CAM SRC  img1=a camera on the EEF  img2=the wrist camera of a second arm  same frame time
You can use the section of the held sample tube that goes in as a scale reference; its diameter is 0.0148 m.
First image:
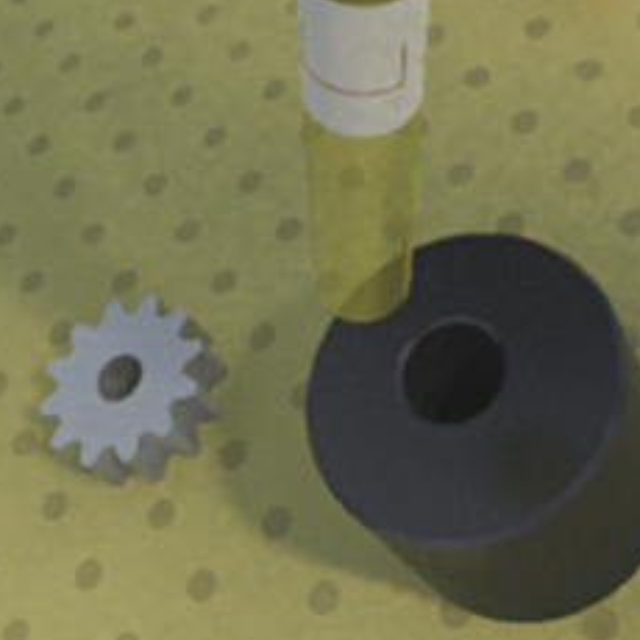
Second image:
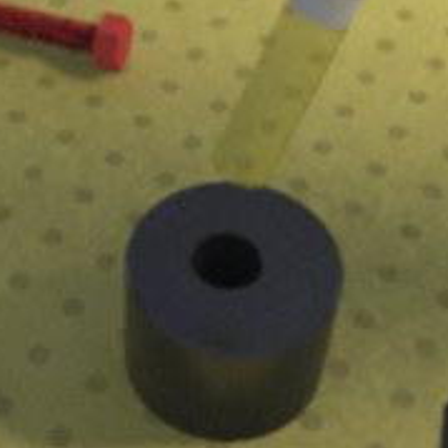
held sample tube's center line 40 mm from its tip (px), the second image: x=307, y=33
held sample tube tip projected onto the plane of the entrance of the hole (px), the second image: x=227, y=268
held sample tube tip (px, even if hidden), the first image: x=360, y=281
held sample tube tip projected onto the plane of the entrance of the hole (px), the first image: x=442, y=386
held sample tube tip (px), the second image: x=239, y=170
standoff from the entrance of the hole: 39.9 mm
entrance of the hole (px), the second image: x=227, y=258

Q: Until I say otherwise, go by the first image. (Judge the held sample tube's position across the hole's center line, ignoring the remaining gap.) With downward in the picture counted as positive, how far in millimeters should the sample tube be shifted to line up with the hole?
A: -2.9 mm

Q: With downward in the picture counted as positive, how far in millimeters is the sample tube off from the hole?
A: +2.9 mm

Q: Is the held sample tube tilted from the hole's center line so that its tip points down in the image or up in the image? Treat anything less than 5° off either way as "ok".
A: ok

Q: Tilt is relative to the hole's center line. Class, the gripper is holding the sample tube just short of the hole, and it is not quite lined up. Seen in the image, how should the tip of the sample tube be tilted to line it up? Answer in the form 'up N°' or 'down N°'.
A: up 2°
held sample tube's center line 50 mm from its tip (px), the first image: x=362, y=70
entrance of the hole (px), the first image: x=450, y=369

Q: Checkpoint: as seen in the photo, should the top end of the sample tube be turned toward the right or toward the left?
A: left

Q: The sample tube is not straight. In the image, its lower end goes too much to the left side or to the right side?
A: left

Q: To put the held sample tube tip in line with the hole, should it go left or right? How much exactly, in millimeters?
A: right, 1.6 mm
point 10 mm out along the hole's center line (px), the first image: x=432, y=345
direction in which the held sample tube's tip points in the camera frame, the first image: [-0.02, 0.63, 0.78]
